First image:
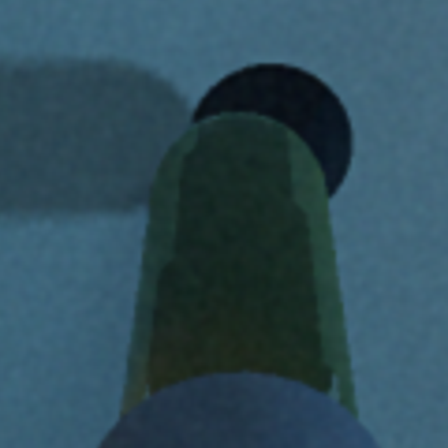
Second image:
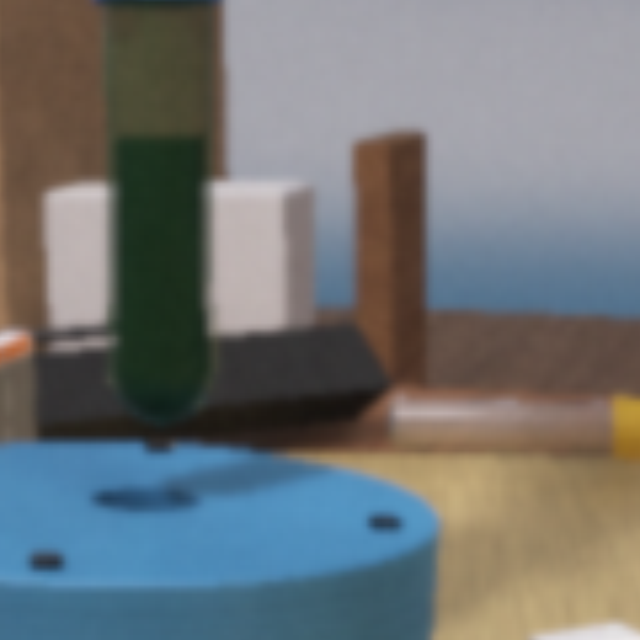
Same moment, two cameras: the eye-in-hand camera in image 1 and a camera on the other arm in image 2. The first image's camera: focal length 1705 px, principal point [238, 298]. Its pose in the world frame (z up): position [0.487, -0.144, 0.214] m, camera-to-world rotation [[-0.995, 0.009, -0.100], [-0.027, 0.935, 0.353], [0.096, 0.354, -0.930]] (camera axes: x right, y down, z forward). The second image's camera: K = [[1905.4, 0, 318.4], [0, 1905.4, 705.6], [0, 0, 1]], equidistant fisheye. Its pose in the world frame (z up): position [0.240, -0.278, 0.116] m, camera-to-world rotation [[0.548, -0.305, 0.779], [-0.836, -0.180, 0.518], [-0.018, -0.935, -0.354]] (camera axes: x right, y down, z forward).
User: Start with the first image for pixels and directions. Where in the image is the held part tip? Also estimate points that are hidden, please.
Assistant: [238, 173]

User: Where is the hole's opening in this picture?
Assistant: [269, 145]

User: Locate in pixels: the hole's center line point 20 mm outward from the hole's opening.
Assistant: [278, 196]

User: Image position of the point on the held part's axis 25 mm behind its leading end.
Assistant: [238, 269]

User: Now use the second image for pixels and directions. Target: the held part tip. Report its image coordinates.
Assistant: [162, 421]

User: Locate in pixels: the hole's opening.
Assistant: [146, 499]

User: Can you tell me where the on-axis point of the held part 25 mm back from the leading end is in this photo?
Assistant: [160, 262]

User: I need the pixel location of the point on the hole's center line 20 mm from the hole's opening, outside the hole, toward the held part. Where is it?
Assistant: [149, 373]

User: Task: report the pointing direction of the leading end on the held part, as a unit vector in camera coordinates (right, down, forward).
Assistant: [0.00, 0.97, 0.26]

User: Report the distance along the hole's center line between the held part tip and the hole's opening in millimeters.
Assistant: 12 mm

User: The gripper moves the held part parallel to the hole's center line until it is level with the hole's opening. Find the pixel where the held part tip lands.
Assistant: [160, 496]

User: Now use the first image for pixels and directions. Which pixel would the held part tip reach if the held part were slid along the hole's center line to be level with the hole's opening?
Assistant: [236, 143]

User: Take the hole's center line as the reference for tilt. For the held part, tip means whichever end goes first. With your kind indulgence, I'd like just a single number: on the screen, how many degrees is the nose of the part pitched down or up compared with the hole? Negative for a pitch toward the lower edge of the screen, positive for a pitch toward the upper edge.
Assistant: +4°

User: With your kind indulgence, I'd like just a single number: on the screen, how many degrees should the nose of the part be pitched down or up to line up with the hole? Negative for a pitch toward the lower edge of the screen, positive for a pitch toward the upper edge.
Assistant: -4°

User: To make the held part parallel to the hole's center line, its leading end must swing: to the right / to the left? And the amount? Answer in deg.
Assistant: 1° left

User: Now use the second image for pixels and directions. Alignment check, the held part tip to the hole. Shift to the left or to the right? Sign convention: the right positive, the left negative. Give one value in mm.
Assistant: -2
